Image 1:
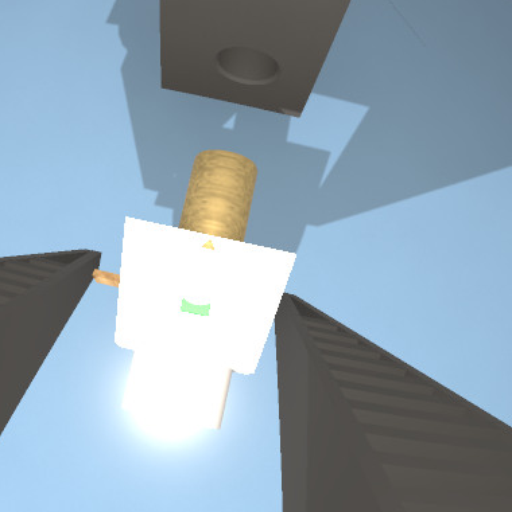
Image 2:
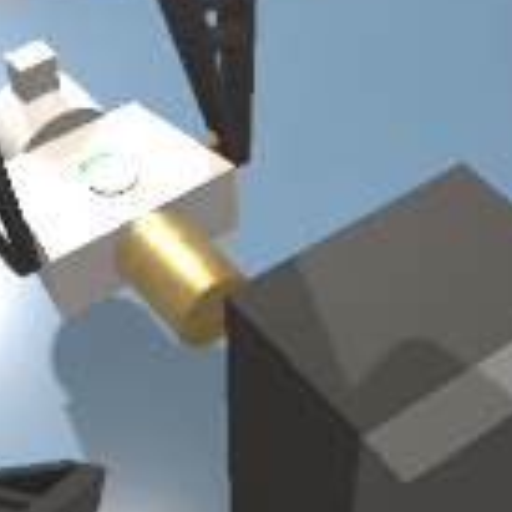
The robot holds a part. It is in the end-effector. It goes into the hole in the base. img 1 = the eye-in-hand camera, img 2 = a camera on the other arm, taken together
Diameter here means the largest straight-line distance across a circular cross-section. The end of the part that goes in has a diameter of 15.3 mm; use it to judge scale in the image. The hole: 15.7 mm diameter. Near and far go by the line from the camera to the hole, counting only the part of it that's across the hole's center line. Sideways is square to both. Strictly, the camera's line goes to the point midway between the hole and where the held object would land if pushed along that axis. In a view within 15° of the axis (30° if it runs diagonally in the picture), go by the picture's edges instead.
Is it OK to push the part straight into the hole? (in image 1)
Yes. It's lined up and straight, so push it straight in.
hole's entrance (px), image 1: (247, 66)
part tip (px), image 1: (226, 163)
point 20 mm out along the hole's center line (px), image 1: (232, 134)
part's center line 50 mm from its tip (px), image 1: (180, 373)
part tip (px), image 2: (217, 313)
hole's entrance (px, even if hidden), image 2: (320, 421)
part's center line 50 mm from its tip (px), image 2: (60, 150)
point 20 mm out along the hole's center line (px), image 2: (245, 342)
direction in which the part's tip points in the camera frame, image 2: [0.60, 0.64, -0.48]
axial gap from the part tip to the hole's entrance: 27.8 mm
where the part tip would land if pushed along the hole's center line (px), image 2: (320, 420)
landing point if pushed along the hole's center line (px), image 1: (247, 66)
